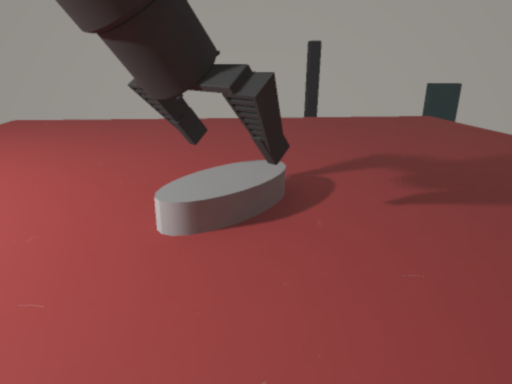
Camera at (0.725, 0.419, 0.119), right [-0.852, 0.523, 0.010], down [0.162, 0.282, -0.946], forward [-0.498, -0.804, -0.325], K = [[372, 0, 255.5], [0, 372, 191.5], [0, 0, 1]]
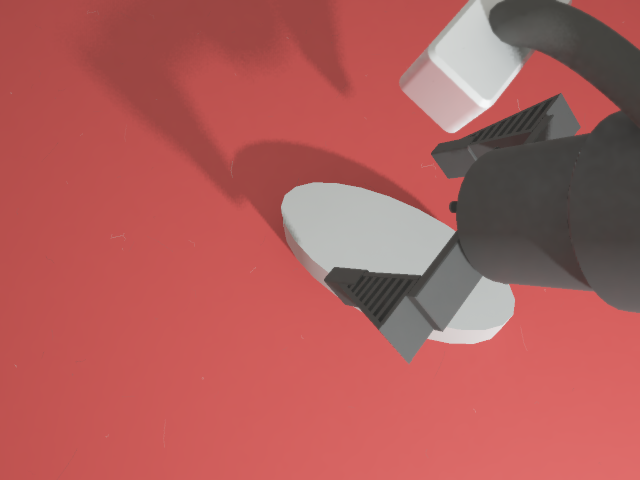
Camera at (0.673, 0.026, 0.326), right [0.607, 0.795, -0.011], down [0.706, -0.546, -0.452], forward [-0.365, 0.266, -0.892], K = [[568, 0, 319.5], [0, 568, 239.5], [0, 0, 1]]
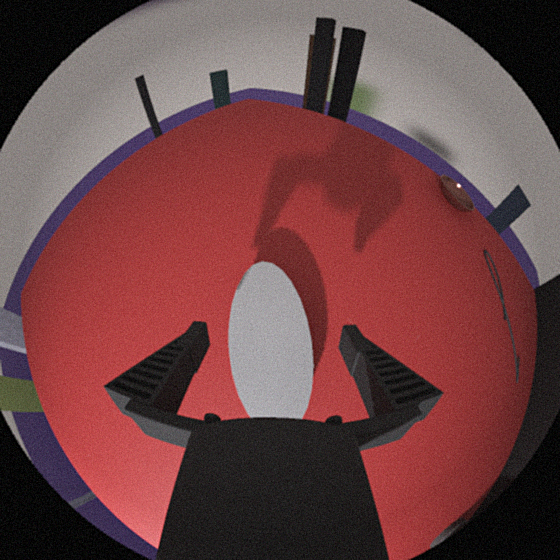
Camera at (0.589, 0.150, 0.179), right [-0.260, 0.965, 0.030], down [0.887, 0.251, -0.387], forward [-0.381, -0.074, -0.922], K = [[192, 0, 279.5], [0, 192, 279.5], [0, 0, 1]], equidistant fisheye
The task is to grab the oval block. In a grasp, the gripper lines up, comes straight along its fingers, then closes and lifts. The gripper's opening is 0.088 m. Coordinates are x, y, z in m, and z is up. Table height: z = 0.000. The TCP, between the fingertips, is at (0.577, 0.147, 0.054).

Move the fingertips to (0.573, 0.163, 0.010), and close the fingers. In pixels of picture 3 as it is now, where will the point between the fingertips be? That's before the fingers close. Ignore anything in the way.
(293, 342)

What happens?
A finger hits the oval block on the way in.
